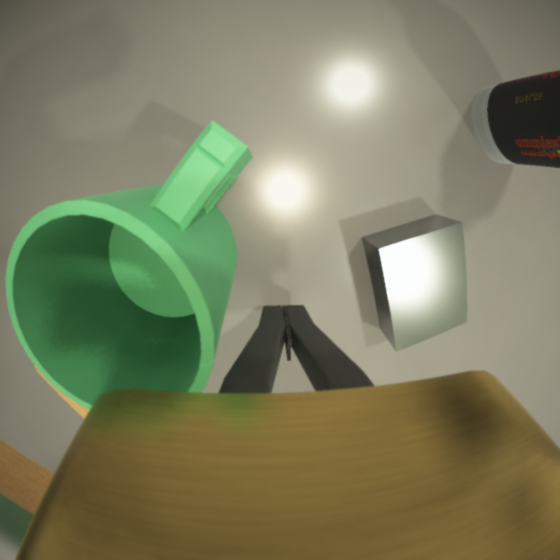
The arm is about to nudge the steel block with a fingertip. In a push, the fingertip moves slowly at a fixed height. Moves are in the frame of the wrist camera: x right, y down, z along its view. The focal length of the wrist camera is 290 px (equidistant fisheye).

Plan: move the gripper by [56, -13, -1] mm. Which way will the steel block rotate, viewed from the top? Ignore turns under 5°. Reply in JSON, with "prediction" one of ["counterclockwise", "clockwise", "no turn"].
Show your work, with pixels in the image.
The push goes from [283, 314] to [393, 287].
In the image, it goes mostly right.
The center of mass is at [419, 281].
The push's line passes through the center of mass.
Pushing right, through the center of mass, slides it with almost no turn.
Answer: {"prediction": "no turn"}
